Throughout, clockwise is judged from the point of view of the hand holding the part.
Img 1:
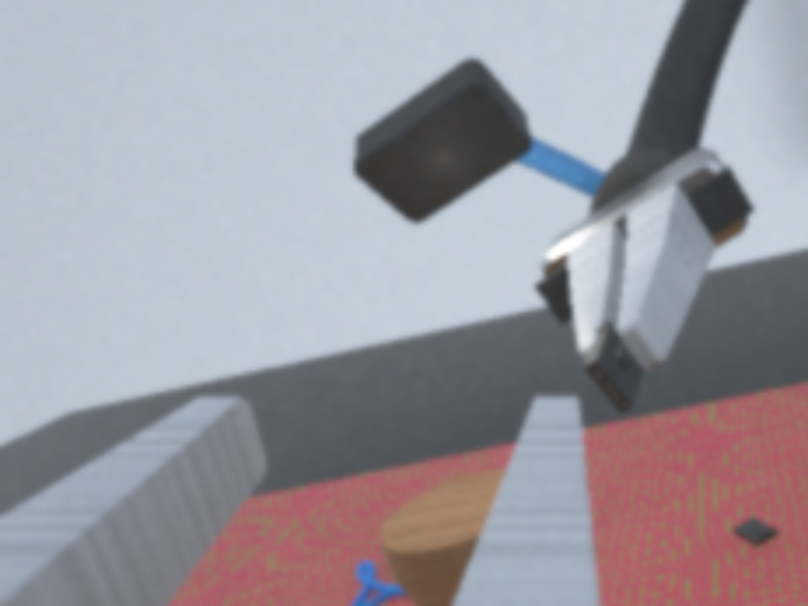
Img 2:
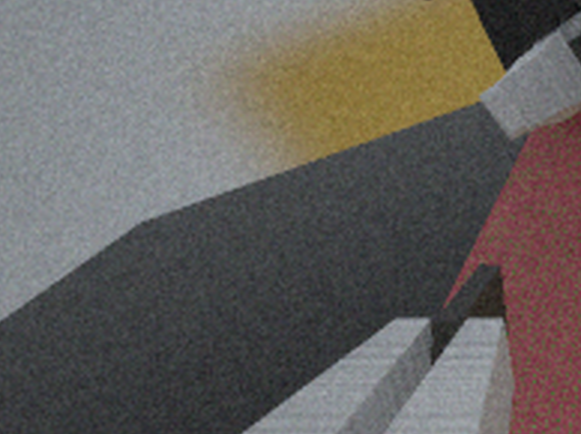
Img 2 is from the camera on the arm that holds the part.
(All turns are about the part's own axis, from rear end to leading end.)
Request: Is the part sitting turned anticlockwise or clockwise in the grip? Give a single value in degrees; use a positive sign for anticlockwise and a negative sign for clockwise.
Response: -3
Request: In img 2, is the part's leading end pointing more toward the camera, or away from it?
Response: Away
